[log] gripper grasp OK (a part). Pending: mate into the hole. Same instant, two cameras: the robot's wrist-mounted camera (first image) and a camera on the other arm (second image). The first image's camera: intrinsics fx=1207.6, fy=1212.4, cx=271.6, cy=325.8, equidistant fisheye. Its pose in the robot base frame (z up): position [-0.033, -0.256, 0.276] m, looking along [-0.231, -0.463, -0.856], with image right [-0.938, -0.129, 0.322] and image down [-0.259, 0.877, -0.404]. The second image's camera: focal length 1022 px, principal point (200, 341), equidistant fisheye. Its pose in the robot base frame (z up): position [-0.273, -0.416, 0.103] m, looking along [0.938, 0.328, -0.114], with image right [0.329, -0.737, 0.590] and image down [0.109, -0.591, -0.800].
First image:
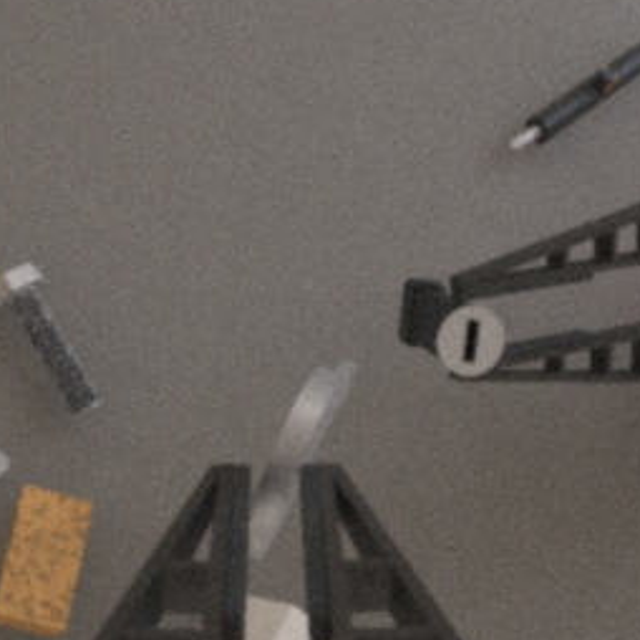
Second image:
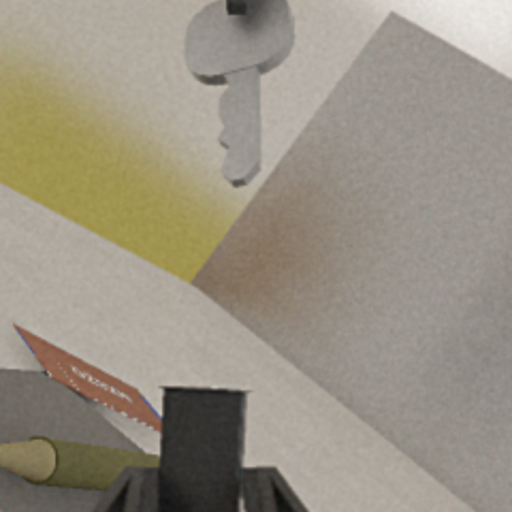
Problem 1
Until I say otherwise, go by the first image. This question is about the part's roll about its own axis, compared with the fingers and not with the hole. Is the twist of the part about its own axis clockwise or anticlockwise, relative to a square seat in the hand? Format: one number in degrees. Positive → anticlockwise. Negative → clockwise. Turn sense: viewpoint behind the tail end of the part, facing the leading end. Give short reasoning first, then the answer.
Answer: Across its leading end, its midline runs from (337, 377) to (350, 383)
Square in the fingers, that would run from (336, 380) to (351, 380)
So it's rolled about 22° clockwise
Final answer: -22
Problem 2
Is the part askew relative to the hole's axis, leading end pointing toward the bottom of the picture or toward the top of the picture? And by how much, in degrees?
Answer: 2° up
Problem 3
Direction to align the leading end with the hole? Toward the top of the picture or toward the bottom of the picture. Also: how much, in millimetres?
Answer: 3.3 mm down
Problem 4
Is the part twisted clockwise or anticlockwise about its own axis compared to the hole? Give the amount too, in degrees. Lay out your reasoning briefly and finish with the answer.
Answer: Across its leading end, its midline runs from (337, 377) to (350, 383)
Matched to the hole, that would run from (336, 379) to (351, 381)
So it's rolled about 16° clockwise
Final answer: 16° clockwise
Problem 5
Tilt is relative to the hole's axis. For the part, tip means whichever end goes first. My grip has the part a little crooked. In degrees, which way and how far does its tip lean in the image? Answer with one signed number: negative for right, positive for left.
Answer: -24°
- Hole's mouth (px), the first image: (471, 340)
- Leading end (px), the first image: (343, 380)
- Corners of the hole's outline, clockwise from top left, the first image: (467, 318), (480, 319), (474, 362), (462, 362)
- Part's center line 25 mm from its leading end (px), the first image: (314, 426)
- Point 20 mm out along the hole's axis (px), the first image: (507, 361)
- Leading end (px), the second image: (238, 183)
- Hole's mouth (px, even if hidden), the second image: (205, 390)
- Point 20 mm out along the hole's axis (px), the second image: (212, 259)
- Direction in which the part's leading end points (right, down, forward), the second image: [-0.02, 0.87, -0.49]
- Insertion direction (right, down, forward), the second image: [-0.05, 0.99, -0.10]
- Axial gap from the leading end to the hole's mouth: 41.9 mm
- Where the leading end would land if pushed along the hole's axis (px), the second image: (229, 401)
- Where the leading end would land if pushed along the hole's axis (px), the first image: (291, 331)
